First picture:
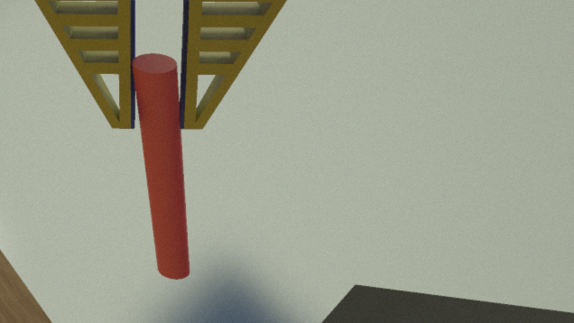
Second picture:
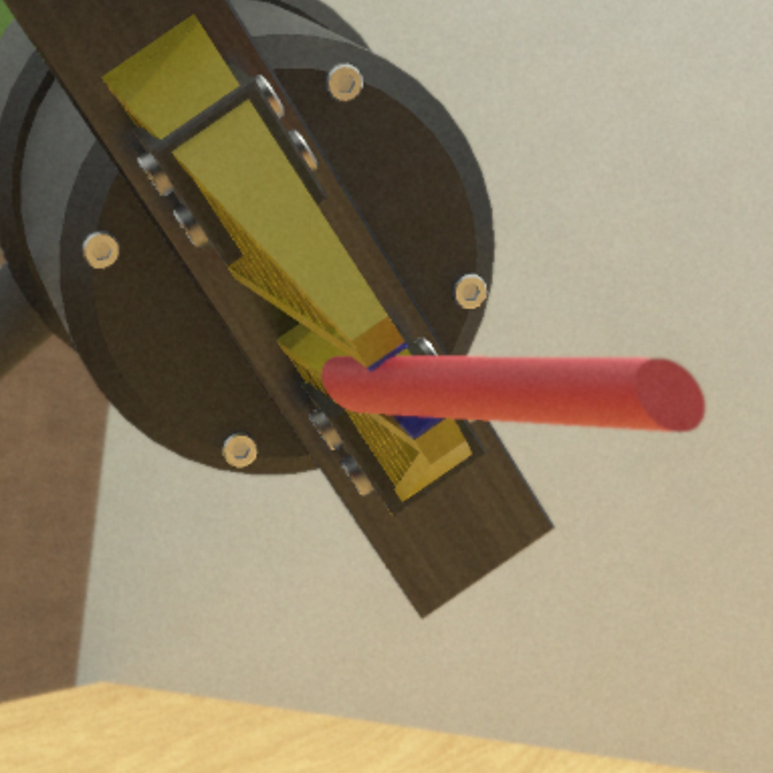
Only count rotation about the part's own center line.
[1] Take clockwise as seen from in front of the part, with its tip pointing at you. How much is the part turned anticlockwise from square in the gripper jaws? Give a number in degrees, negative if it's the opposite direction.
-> +18
